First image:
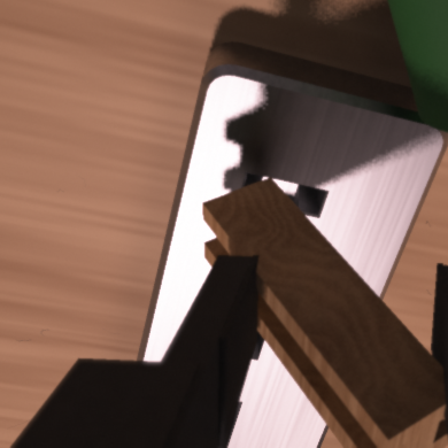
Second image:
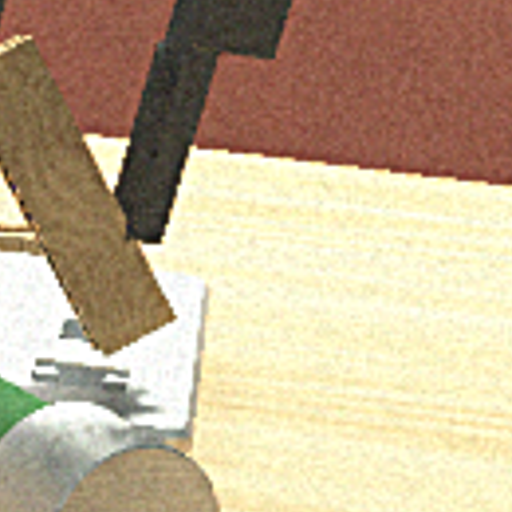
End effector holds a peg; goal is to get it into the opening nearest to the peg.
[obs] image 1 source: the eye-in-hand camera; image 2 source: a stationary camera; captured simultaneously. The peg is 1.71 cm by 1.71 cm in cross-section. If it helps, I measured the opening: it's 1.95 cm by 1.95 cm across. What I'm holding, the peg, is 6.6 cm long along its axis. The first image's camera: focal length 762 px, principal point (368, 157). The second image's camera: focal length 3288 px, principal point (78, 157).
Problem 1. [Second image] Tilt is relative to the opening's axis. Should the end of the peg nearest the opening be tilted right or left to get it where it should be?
left

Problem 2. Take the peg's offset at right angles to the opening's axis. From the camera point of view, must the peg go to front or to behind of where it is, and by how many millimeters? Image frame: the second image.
To behind, 5.2 mm

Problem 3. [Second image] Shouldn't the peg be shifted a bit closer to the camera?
No

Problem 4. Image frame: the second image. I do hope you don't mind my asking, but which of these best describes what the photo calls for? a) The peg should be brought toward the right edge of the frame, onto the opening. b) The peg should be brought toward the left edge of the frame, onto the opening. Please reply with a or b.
b
